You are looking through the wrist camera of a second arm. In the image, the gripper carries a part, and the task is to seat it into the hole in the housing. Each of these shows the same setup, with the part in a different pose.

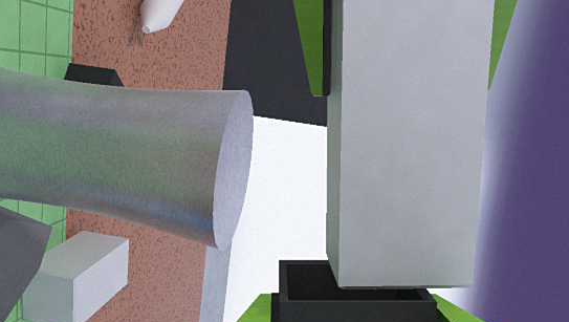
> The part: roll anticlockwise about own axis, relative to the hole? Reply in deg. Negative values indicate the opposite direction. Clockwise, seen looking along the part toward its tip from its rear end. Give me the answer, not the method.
1
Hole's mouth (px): (348, 278)
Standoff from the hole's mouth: 1 mm

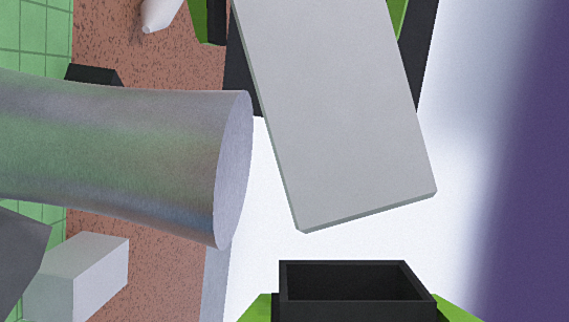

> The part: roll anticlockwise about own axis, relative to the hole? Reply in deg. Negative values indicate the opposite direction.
1
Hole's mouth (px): (348, 278)
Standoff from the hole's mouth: 18 mm

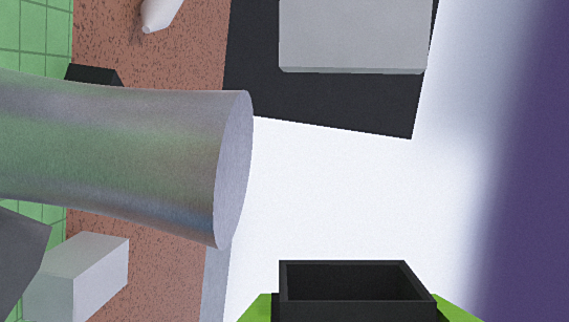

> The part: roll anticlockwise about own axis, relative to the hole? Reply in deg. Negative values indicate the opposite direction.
-1
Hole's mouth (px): (348, 278)
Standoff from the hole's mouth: 54 mm

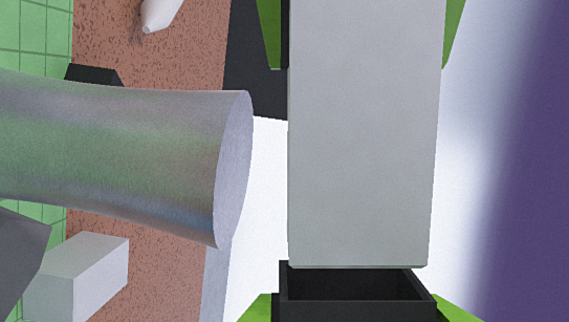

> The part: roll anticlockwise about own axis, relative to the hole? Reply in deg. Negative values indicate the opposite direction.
0
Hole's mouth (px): (348, 278)
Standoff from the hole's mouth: 7 mm

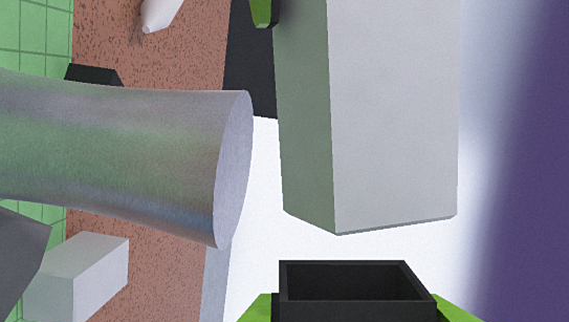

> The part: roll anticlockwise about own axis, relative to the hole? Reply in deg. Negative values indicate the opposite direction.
20
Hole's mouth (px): (348, 278)
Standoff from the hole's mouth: 17 mm

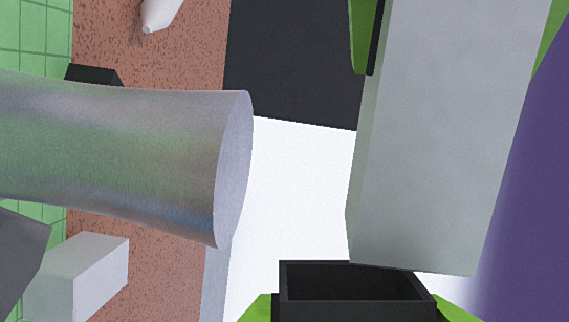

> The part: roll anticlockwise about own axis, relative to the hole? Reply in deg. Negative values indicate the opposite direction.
-3
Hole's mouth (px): (348, 278)
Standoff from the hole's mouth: 6 mm

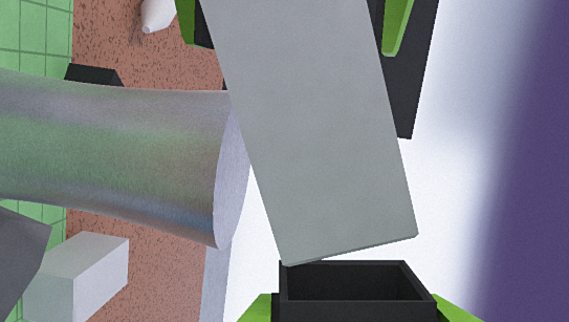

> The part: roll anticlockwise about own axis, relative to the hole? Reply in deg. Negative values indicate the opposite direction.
-8
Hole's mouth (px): (348, 278)
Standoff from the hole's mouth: 13 mm

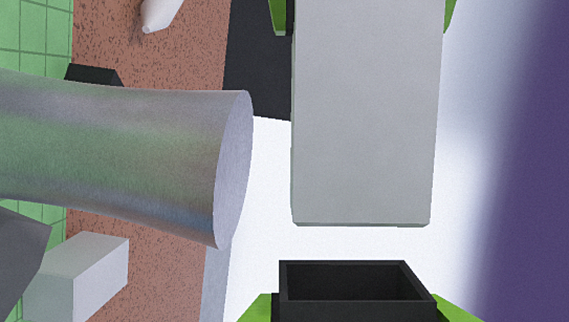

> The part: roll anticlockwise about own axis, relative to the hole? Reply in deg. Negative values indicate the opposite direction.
0
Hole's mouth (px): (348, 278)
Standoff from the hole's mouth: 17 mm
